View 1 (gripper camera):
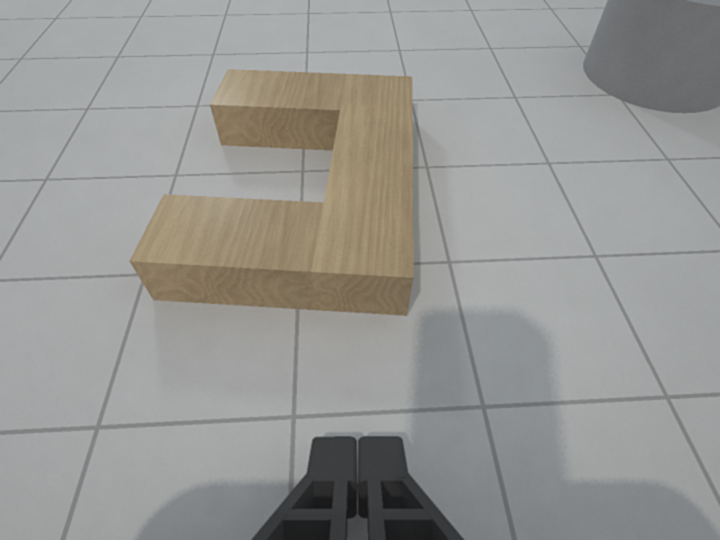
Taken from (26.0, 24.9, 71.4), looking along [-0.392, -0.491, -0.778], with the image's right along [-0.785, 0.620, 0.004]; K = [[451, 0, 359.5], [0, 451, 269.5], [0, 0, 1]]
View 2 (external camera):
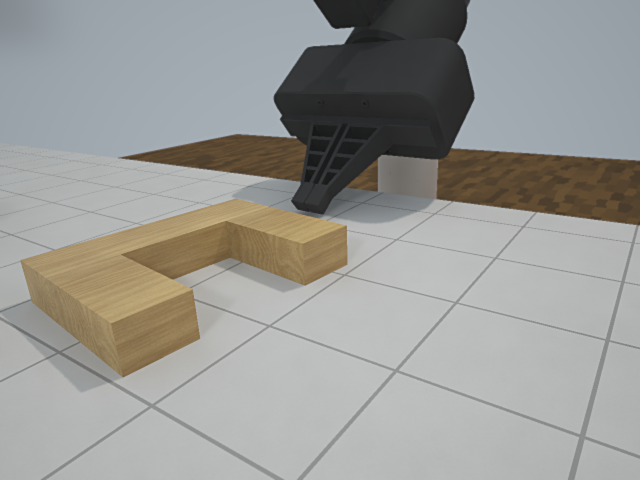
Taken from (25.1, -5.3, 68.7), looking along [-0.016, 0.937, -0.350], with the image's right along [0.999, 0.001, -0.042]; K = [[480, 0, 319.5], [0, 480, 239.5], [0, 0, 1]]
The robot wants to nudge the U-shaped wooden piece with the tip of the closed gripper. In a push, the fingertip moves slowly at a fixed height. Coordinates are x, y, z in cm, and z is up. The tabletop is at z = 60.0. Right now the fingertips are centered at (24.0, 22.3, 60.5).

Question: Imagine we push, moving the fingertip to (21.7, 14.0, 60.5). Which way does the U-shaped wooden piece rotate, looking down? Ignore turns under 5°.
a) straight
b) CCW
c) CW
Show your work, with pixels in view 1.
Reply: The push goes from (357, 454) to (260, 216).
In view 1, it goes mostly up.
The center of mass is at (319, 172). Projected to the push's height, it's at (320, 182).
The push's line passes left of the center of mass.
Pushing up, left of the center of mass, turns it clockwise.
Answer: c

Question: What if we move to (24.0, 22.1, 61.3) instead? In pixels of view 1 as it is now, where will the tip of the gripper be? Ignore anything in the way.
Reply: (350, 434)

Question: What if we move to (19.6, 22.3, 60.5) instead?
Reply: (482, 352)

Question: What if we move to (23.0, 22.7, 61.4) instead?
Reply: (402, 427)
